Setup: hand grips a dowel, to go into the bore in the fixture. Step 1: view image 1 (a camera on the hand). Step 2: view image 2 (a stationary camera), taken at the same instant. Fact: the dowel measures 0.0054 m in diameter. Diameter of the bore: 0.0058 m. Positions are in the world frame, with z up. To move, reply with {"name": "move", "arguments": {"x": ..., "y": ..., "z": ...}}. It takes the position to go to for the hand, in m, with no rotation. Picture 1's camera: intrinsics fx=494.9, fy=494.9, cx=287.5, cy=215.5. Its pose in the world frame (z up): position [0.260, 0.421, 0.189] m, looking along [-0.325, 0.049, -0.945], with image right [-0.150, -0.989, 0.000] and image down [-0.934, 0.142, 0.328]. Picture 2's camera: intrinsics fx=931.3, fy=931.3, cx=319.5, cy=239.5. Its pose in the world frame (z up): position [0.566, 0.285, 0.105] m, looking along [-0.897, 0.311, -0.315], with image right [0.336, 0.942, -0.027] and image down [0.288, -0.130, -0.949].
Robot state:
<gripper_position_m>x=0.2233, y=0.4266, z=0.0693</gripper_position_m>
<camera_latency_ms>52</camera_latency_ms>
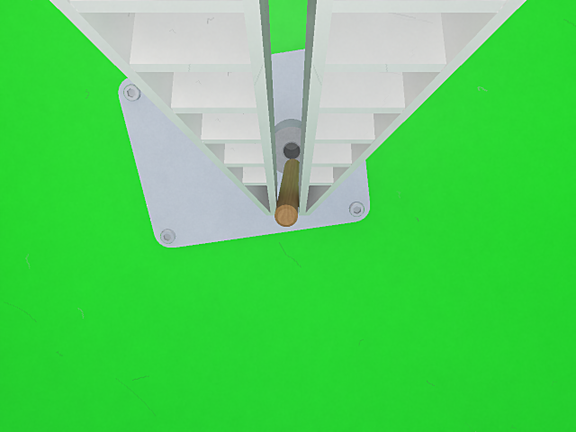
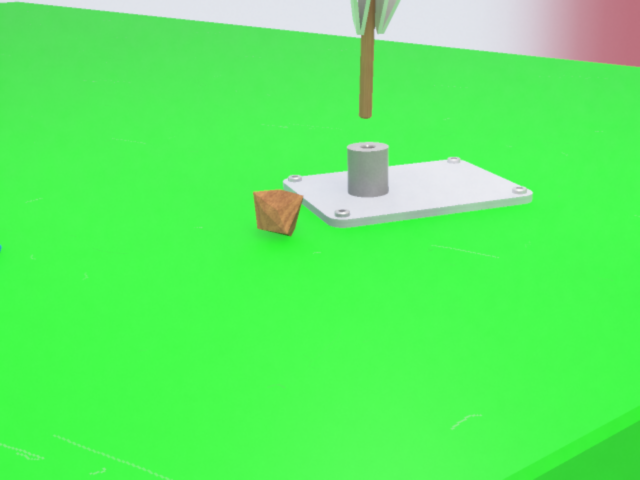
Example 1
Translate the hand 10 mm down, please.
{"name": "move", "arguments": {"x": 0.2233, "y": 0.4266, "z": 0.0593}}
